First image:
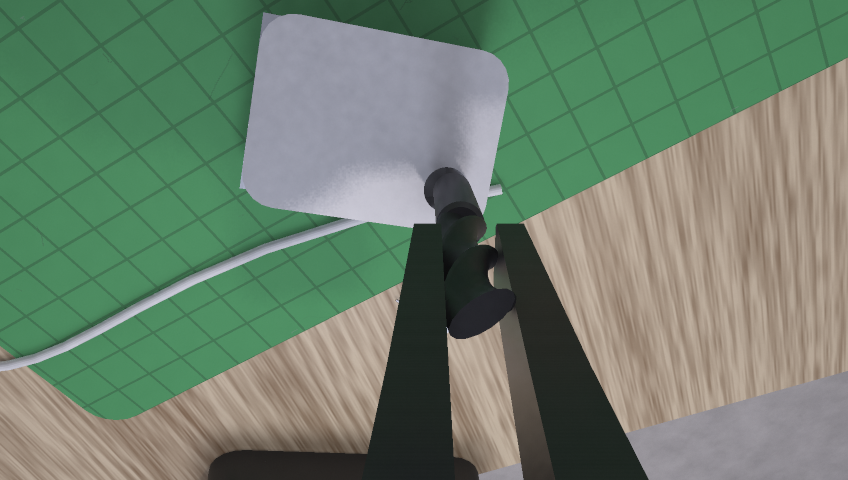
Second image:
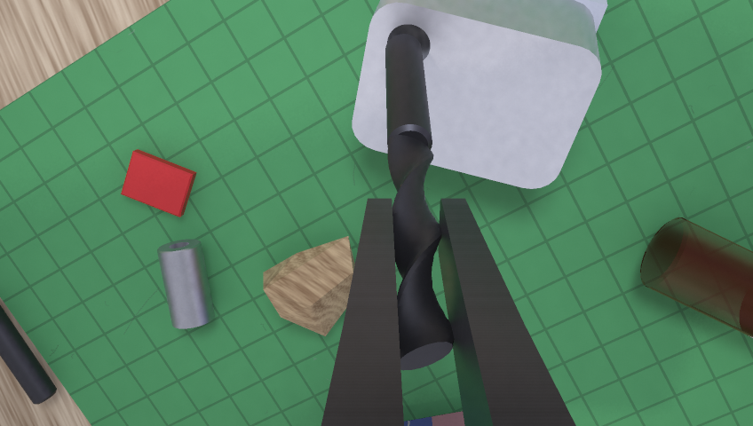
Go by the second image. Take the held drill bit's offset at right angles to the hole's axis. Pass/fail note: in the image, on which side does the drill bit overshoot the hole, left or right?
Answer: Left
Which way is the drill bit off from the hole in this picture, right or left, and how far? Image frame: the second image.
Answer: Left, 1.0 mm
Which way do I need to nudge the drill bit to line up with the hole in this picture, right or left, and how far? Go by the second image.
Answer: Right, 1.0 mm
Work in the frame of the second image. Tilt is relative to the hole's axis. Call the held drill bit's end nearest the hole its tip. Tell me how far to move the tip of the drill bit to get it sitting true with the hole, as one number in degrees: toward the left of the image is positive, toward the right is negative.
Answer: -10°
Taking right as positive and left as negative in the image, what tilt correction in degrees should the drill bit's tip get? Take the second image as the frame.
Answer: 10°
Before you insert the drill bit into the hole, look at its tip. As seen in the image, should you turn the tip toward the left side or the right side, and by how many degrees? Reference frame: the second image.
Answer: The right side, 10 degrees
